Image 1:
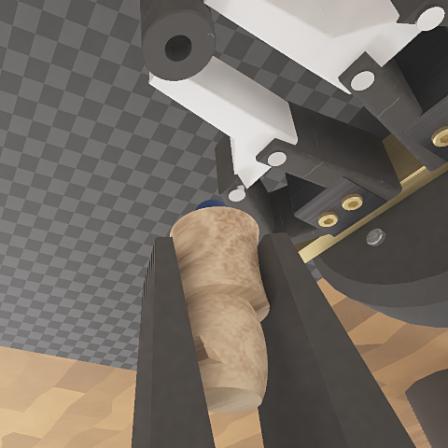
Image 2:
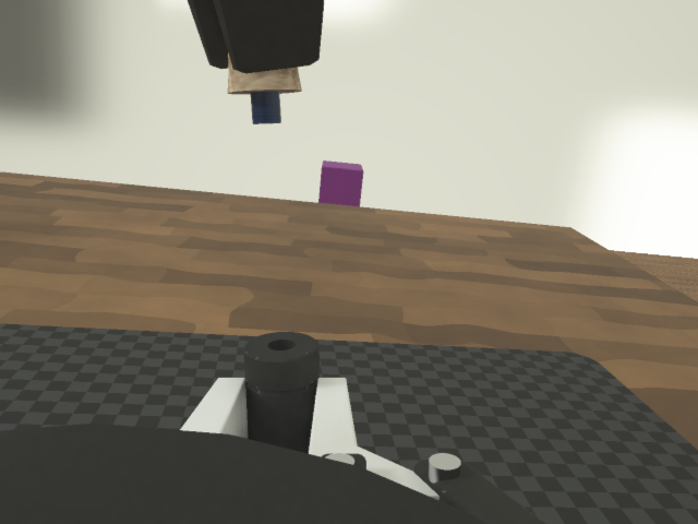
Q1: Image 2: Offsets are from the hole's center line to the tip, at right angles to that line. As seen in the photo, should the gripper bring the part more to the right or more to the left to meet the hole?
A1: It should bring it more to the right.

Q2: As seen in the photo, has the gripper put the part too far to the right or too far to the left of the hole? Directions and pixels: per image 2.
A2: It has put it too far to the left.

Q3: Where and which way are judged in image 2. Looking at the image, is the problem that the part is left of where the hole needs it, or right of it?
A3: It's left of it.

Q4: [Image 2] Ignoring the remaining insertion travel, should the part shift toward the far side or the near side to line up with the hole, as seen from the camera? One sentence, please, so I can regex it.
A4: It should shift toward the far side.

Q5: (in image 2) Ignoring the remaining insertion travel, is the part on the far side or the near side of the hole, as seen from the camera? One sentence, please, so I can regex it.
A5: It is on the near side.
